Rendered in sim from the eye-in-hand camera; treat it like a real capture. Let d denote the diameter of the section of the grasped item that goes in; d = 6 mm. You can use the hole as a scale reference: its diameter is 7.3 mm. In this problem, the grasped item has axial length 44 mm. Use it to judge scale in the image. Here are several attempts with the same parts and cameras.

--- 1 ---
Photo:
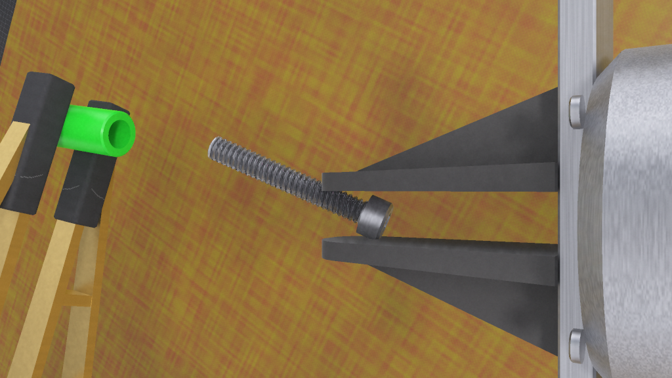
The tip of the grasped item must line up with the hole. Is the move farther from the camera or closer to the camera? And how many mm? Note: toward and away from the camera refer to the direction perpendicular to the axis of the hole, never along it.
Closer, 2.8 mm
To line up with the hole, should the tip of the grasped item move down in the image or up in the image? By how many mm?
Down, 0.4 mm
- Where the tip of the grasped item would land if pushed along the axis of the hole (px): [128, 134]

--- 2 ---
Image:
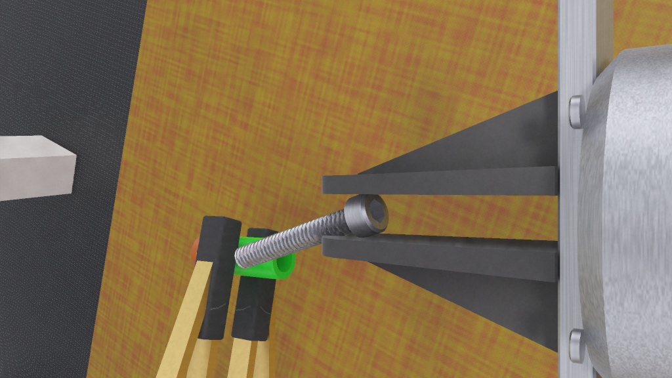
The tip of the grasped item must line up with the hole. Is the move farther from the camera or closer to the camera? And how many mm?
Farther, 19.0 mm
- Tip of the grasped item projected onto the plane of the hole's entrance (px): [240, 257]

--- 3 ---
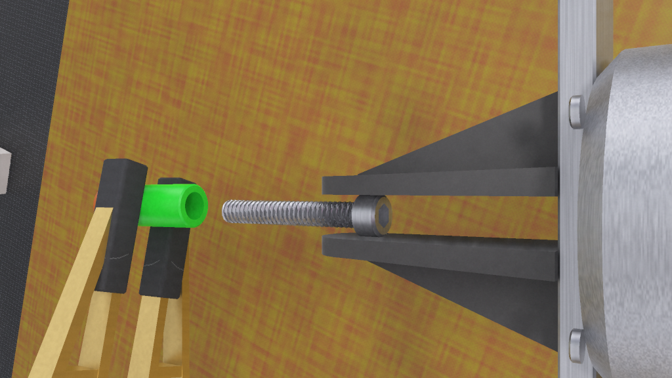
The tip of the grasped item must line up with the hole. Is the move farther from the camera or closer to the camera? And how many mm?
Closer, 0.1 mm
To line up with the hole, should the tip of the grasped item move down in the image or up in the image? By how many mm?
Up, 1.3 mm
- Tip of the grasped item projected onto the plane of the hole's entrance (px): [194, 210]

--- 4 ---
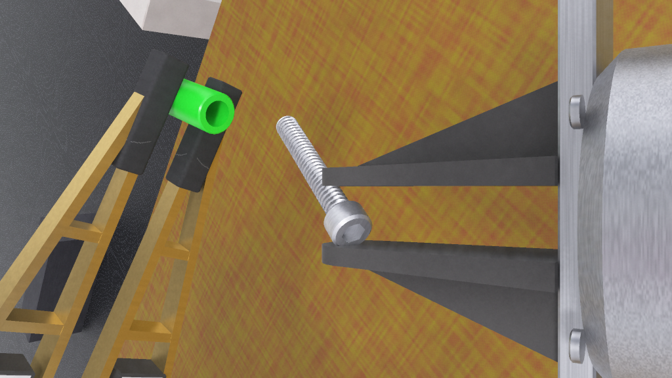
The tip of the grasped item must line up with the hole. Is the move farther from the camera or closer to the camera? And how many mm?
Closer, 9.2 mm
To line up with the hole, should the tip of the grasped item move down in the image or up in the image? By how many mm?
Down, 4.2 mm
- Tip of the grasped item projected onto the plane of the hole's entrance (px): [248, 110]

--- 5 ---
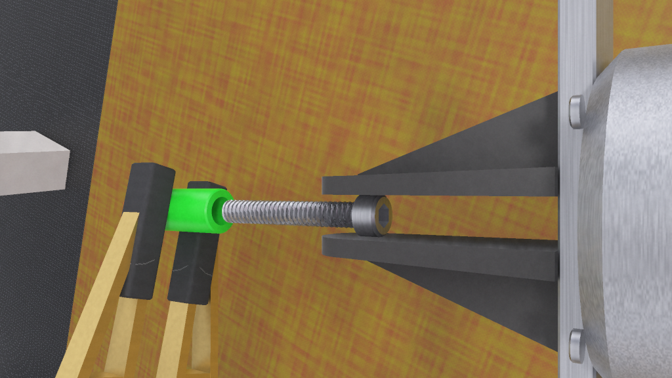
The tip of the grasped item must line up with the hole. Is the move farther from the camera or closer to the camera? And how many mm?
0.0 mm
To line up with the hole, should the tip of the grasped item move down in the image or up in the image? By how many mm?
0.0 mm
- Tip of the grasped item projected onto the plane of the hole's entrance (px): [221, 211]

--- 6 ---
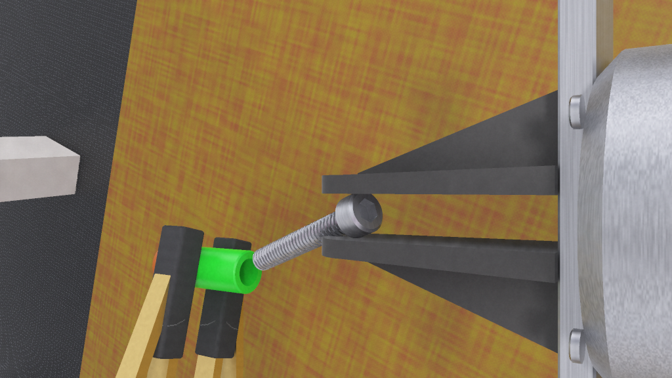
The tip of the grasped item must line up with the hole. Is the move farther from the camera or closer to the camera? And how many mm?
Closer, 0.3 mm
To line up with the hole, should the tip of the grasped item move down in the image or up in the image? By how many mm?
Down, 3.5 mm
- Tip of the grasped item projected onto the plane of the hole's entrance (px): [251, 259]
